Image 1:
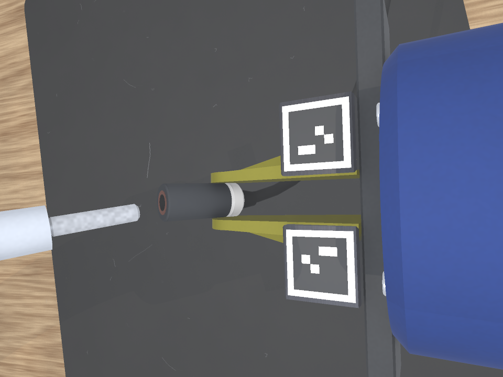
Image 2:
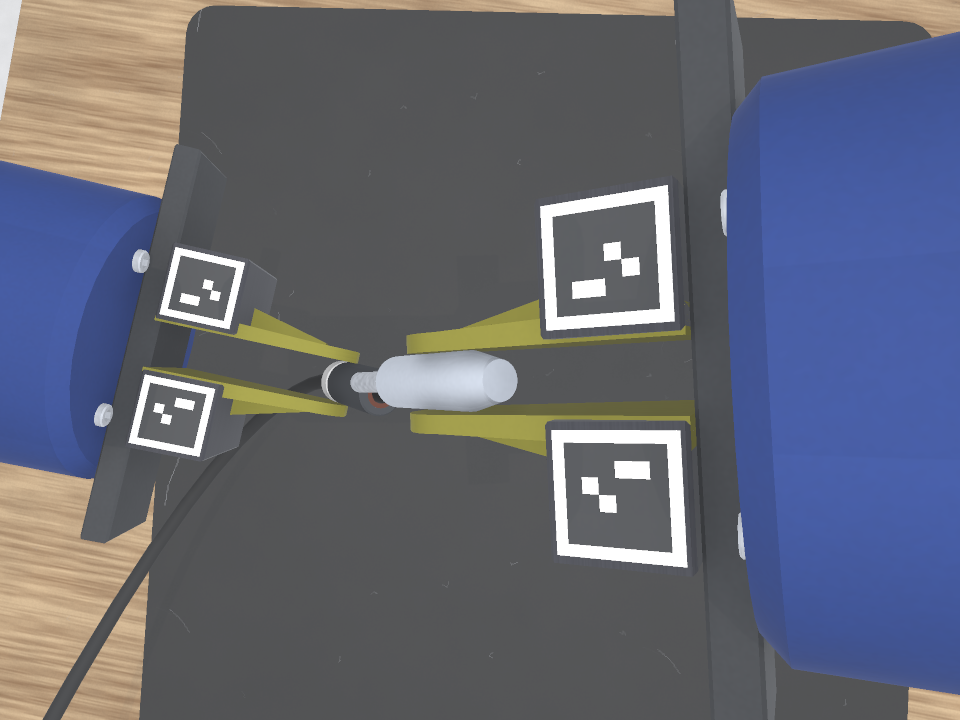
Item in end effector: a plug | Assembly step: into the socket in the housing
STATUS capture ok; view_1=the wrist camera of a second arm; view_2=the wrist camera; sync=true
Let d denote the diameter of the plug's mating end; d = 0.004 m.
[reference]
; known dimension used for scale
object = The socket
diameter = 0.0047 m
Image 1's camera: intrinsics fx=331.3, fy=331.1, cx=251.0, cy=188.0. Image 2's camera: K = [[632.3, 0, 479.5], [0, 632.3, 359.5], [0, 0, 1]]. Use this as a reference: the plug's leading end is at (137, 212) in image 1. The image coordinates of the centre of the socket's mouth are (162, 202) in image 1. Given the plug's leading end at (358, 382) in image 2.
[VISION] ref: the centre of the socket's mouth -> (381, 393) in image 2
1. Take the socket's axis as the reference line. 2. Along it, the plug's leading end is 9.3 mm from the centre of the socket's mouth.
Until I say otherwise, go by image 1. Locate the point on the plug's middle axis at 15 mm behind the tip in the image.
(65, 224)

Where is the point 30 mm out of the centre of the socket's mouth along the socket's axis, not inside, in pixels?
(30, 208)

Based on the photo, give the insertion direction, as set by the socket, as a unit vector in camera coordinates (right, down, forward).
[0.83, -0.02, 0.56]

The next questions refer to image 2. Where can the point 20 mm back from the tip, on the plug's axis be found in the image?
(404, 381)

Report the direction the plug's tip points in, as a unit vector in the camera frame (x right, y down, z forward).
[-0.56, 0.03, 0.83]

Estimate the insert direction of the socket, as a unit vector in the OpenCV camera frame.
[-0.57, -0.09, 0.82]

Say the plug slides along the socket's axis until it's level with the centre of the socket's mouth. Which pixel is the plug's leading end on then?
(340, 377)

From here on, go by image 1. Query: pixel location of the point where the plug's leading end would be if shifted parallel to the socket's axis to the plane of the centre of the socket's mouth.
(176, 209)

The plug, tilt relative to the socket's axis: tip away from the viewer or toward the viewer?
Away

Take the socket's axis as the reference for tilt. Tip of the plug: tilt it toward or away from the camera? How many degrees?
Toward, 2°

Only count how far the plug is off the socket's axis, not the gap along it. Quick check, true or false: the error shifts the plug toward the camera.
True

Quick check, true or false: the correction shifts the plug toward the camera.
False

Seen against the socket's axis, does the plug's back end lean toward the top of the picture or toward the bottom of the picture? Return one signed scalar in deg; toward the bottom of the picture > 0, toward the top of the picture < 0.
+7

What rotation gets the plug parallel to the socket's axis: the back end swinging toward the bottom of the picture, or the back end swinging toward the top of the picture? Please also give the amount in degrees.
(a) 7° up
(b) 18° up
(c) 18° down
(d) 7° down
a

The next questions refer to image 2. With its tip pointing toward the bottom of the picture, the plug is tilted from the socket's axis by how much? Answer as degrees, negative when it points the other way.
+6
